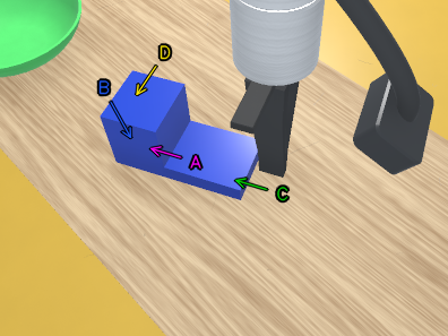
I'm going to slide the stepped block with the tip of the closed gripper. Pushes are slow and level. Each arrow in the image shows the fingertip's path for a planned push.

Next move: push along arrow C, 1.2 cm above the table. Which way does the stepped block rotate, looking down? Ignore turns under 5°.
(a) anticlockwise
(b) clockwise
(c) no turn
c
